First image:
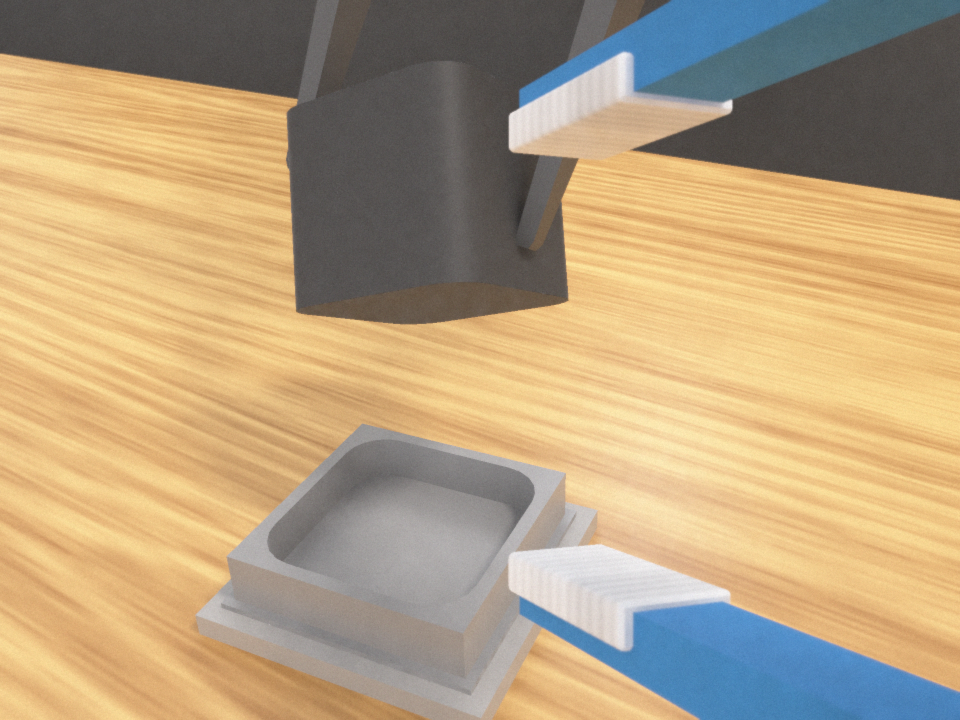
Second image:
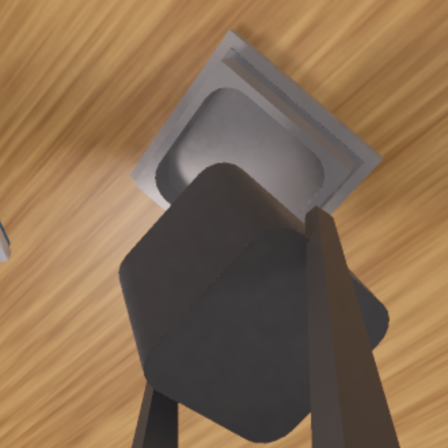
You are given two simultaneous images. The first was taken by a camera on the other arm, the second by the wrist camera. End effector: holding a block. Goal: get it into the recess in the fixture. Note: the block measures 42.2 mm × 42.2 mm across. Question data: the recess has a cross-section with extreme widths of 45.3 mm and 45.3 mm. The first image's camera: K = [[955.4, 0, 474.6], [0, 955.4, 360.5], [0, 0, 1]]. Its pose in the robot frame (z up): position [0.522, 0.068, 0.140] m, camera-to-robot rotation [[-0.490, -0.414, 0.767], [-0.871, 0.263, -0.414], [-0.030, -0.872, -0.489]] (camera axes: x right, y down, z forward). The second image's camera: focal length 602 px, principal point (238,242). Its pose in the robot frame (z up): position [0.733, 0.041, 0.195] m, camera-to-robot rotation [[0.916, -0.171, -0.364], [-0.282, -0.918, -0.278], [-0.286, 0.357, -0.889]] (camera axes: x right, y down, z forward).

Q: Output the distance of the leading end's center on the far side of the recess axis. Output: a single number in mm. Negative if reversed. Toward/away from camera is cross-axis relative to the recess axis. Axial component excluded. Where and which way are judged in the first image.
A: 10.1
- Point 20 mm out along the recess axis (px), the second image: (215,196)
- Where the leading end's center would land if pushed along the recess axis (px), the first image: (445,480)
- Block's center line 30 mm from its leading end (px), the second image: (260,324)
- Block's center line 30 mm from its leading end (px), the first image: (426,155)
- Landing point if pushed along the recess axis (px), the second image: (262,210)
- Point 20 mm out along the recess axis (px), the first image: (398,431)
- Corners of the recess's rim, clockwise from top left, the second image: (222,74), (337,172), (248,270), (144,183)
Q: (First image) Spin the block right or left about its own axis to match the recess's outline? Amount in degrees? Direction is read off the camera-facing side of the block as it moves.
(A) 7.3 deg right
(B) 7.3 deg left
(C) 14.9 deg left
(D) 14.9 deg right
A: A
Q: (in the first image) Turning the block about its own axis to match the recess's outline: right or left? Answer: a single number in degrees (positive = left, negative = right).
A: -7.3
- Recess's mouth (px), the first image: (404,512)
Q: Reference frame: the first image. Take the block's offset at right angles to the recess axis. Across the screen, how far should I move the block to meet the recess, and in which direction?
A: 8.9 mm to the left
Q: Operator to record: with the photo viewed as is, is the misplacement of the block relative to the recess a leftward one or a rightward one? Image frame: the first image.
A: Rightward
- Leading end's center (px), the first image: (435,306)
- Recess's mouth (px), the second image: (236,178)
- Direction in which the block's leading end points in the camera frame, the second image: [-0.29, -0.43, 0.85]
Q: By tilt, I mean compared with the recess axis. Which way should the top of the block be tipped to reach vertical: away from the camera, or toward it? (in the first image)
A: toward
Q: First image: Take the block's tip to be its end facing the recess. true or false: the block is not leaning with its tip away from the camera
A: true
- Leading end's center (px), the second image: (222,260)
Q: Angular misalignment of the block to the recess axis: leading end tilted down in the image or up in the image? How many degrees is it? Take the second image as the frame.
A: Up, 4.7 deg
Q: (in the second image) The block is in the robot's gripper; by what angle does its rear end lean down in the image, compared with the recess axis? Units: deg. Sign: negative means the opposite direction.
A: 4.7
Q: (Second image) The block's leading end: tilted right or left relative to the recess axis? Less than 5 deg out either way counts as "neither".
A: Left
